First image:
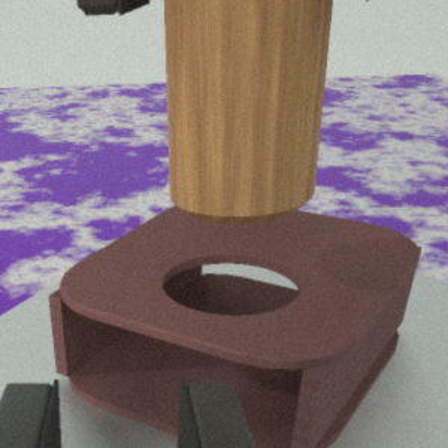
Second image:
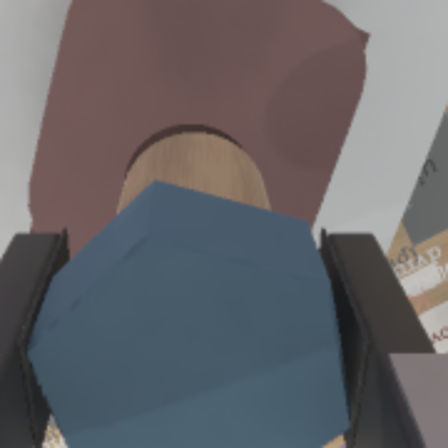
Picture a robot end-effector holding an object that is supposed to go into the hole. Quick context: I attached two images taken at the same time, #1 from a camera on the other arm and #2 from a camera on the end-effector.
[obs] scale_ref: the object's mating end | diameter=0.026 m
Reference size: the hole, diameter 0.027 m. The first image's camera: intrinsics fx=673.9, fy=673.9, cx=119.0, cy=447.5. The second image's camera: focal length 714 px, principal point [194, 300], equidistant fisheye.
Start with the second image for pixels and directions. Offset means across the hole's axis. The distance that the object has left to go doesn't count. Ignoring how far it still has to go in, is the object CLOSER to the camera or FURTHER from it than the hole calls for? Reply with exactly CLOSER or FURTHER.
CLOSER
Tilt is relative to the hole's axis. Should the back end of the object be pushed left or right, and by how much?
Right, 3°
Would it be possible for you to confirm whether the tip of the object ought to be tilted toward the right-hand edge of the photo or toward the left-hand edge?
It ought to be tilted toward the left-hand edge.
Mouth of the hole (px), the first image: [230, 282]
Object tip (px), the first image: [240, 202]
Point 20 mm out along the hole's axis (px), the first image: [239, 177]
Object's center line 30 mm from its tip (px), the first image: [246, 11]
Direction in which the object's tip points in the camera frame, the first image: [0.08, 0.79, 0.61]
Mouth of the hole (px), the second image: [189, 187]
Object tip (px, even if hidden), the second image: [194, 197]
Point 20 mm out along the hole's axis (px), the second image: [194, 225]
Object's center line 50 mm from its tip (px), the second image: [194, 343]
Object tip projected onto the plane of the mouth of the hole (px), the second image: [190, 172]
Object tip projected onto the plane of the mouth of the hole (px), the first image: [234, 276]
